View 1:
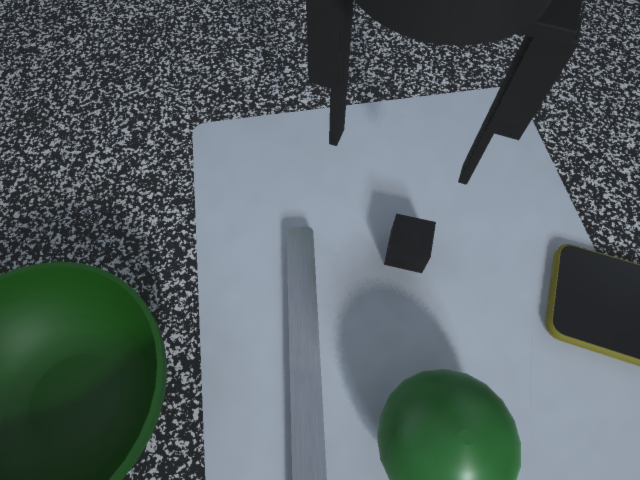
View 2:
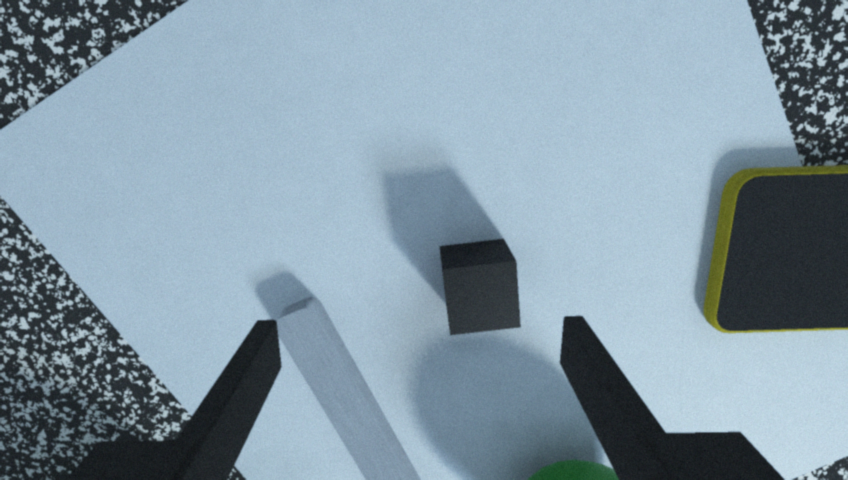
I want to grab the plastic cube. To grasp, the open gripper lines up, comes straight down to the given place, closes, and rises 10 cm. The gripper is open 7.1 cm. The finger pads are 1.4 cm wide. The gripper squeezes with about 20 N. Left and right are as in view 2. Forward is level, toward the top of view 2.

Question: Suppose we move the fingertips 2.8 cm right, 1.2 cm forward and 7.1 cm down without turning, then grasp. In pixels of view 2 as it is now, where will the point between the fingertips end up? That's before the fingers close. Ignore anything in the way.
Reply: (493, 219)

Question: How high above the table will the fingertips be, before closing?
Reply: 1.3 cm

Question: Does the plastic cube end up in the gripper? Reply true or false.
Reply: false

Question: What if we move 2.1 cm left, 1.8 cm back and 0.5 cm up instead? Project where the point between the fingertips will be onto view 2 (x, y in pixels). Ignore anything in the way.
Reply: (339, 413)

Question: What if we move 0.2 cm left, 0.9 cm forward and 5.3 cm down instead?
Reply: (415, 242)

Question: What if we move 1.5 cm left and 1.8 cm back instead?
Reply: (363, 400)

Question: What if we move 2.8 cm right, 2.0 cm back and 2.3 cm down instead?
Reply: (508, 358)
